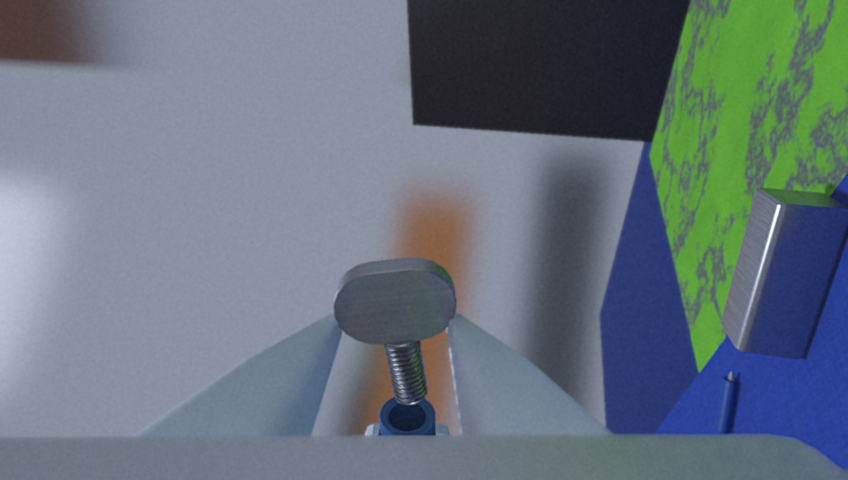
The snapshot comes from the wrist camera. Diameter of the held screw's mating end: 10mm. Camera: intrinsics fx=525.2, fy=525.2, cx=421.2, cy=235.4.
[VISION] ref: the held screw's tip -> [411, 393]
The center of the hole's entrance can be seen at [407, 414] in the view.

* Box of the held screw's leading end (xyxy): [394, 381, 427, 405]
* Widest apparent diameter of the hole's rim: 37 px
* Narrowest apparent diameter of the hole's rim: 29 px
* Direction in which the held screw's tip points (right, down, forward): [0.12, 0.89, 0.44]
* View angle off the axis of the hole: 43°
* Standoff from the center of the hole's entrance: 7 mm
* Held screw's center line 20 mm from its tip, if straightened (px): [411, 337]
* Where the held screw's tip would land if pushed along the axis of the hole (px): [411, 411]

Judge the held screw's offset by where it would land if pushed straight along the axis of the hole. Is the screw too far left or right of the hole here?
right

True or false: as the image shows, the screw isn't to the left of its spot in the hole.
True

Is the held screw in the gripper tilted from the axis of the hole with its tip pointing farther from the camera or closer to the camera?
Closer

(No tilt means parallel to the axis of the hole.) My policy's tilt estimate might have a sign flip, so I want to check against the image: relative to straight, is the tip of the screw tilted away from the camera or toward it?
The tip is tilted toward the camera.

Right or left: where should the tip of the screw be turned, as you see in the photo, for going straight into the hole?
left

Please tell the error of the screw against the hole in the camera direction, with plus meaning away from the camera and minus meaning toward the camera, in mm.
+1 mm
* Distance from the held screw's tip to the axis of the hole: 1 mm
